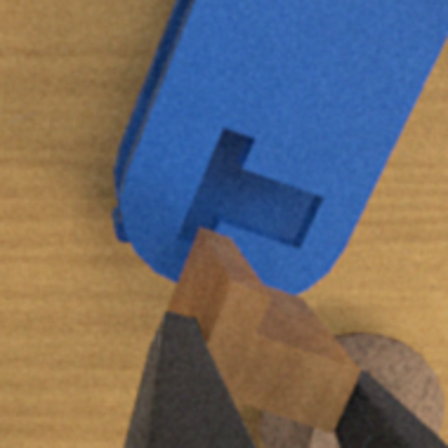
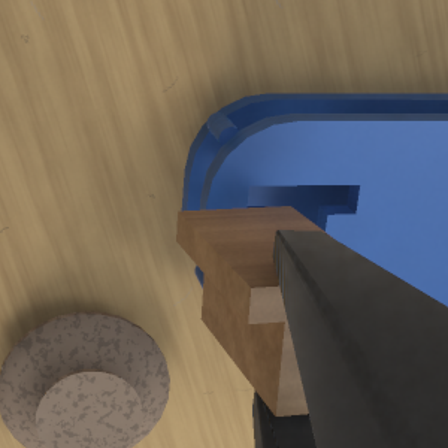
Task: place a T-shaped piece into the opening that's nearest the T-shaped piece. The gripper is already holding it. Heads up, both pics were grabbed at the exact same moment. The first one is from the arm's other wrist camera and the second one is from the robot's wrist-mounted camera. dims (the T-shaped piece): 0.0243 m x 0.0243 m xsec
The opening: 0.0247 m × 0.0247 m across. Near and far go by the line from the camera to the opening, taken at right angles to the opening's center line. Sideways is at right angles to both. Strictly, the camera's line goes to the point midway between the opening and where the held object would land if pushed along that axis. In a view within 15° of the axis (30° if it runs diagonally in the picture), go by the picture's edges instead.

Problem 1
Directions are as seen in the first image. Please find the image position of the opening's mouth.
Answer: [256, 204]
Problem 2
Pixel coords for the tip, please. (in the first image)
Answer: [234, 304]
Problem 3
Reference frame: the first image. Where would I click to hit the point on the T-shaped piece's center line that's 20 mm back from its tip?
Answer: [252, 336]
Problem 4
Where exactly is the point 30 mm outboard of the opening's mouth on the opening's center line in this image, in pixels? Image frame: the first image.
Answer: [290, 256]
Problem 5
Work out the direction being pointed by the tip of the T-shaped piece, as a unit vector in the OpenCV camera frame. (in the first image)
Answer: [0.02, -0.23, 0.97]
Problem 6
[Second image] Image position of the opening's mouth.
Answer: [298, 238]
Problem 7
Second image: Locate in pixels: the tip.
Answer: [230, 264]
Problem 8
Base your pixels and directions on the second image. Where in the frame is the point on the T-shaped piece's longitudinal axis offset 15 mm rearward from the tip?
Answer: [257, 292]
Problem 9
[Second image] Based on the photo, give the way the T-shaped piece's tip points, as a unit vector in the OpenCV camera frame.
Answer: [-0.21, -0.31, 0.93]
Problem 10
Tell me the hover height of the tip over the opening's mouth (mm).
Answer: 11
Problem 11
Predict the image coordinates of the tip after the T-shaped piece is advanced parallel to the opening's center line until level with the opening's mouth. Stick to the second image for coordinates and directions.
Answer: [218, 243]
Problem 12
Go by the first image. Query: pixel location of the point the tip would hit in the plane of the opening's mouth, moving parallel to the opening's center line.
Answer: [225, 283]
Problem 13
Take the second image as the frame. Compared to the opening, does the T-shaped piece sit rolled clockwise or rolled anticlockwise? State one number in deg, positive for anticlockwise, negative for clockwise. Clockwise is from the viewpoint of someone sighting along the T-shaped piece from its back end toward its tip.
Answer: 0
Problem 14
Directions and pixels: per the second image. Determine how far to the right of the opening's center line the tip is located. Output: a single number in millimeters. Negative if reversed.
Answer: -18
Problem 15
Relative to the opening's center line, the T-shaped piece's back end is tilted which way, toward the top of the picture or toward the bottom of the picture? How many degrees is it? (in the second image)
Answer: 3° up
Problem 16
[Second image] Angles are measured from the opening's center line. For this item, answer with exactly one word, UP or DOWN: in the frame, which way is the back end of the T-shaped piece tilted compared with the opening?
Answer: UP
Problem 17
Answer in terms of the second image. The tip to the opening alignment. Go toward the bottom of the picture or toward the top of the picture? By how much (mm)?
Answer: 0 mm
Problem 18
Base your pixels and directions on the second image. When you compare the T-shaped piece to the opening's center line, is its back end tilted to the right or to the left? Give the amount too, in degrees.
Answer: 6° right
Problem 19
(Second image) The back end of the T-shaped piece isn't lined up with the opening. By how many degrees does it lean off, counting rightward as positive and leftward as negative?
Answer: +6°
